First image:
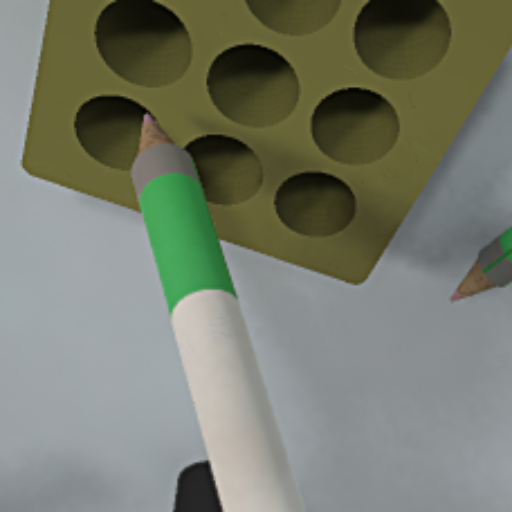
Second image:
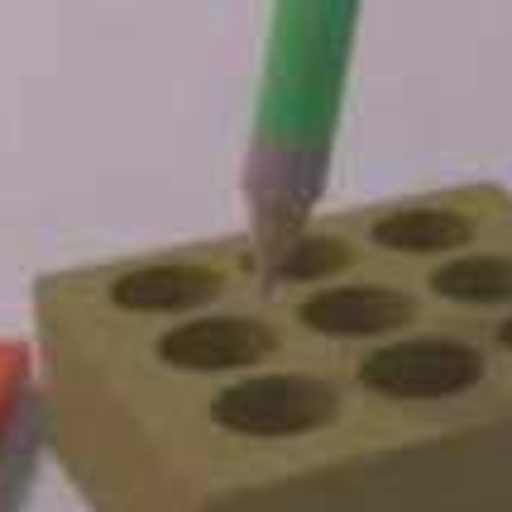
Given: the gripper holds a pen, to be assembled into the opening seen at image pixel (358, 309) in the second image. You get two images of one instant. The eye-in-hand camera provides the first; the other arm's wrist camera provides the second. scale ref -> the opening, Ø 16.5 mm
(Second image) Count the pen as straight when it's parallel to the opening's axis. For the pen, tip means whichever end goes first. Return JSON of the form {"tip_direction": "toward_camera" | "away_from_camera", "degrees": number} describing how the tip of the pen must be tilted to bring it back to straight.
{"tip_direction": "away_from_camera", "degrees": 12.1}

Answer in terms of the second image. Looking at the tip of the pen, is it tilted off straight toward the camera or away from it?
Toward

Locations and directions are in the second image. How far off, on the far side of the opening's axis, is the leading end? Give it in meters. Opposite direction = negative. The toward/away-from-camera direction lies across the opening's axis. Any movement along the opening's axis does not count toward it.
-0.0129

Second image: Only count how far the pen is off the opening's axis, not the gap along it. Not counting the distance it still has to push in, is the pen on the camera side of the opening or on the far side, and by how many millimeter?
On the camera side, 12.9 mm.

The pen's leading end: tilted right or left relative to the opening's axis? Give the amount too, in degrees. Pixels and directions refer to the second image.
13.7° left

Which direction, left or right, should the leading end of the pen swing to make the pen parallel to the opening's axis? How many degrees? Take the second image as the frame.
13.7° right
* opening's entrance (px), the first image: (253, 87)
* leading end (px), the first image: (147, 116)
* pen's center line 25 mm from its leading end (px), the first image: (176, 214)
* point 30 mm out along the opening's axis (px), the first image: (239, 203)
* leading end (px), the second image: (261, 300)
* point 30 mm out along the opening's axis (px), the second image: (348, 100)
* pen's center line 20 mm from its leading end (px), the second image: (290, 147)
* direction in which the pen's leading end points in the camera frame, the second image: [-0.19, 0.97, 0.14]
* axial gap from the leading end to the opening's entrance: 0.0083 m
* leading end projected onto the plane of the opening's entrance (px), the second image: (265, 358)
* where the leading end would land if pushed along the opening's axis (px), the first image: (153, 86)

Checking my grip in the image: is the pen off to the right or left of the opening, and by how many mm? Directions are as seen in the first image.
Left, 17.2 mm
